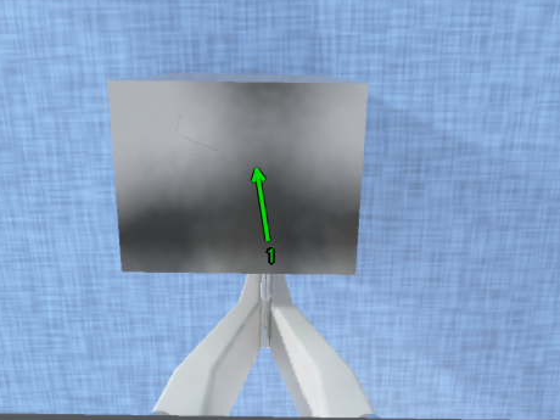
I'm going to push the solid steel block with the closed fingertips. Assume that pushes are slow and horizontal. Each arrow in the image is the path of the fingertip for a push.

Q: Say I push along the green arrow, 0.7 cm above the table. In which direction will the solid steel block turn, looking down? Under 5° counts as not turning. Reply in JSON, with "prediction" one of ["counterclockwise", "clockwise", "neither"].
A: {"prediction": "neither"}
